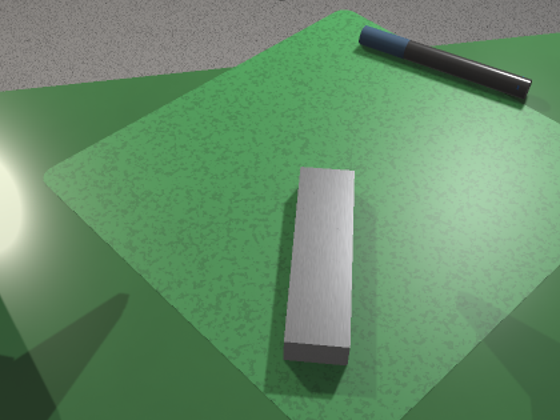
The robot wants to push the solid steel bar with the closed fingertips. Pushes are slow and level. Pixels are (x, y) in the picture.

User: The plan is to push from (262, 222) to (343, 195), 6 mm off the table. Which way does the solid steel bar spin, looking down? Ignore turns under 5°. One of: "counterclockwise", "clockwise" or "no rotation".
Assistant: clockwise
